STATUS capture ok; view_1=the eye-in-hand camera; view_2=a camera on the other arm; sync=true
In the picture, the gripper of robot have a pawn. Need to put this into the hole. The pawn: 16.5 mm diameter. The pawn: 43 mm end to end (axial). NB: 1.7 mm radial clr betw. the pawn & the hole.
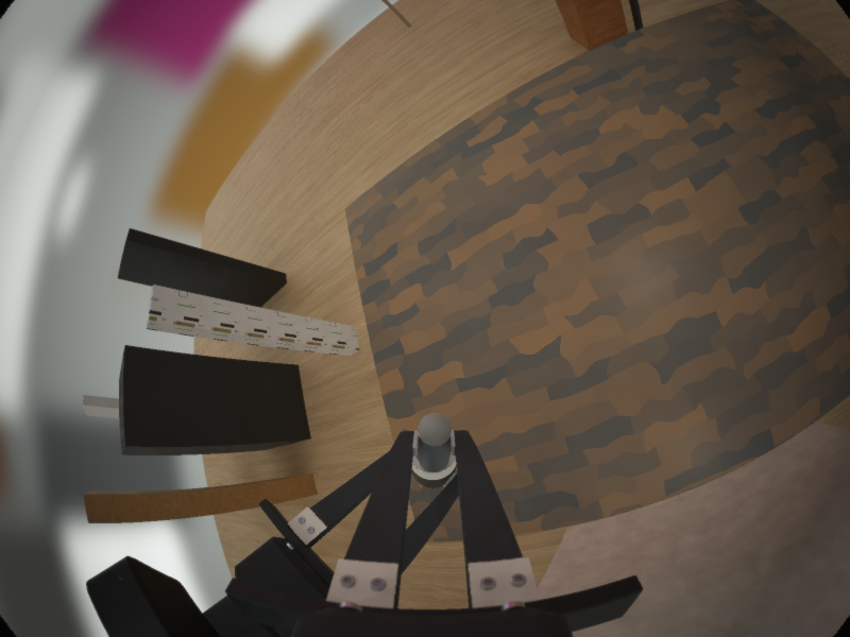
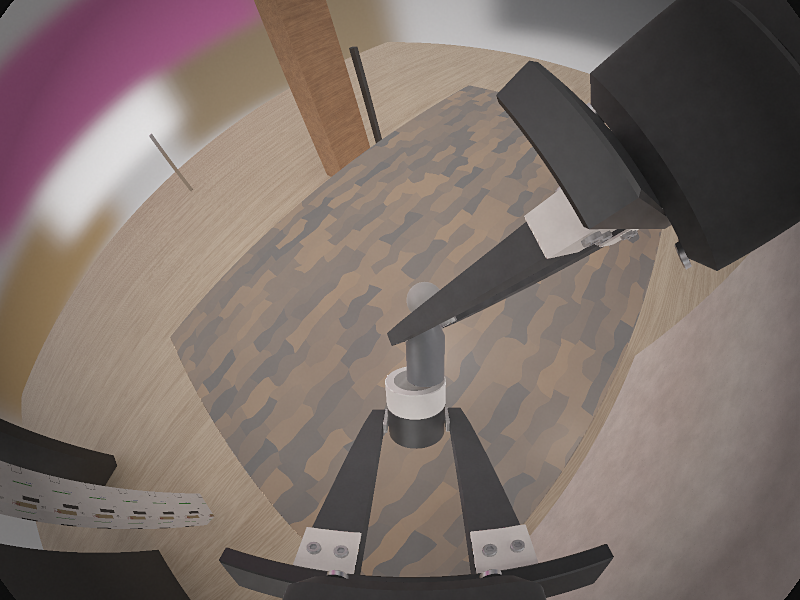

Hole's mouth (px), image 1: (432, 449)
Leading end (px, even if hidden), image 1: (433, 458)
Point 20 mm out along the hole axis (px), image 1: (432, 435)
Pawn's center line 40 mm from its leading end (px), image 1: (434, 424)
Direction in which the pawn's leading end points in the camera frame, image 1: [0.01, 0.73, 0.69]
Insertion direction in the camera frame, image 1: [0.04, 0.72, 0.70]
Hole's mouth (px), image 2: (415, 379)
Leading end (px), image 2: (425, 378)
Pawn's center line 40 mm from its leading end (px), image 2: (424, 289)
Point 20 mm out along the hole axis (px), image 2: (414, 339)
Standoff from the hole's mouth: 2.9 mm
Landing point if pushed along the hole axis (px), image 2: (425, 384)
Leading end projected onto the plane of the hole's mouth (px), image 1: (434, 460)

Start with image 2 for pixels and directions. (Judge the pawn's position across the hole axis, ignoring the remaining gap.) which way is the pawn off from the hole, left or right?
right

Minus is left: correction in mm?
-4.5 mm

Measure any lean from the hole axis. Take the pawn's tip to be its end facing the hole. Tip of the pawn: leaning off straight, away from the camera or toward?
Toward

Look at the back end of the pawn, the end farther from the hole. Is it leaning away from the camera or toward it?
Away

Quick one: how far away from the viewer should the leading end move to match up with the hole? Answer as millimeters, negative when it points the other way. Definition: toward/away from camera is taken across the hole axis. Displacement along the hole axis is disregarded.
4.4

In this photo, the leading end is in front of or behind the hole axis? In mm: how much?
In front, 4.4 mm

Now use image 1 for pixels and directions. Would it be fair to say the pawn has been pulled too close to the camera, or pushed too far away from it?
pulled

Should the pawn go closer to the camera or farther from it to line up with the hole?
Farther
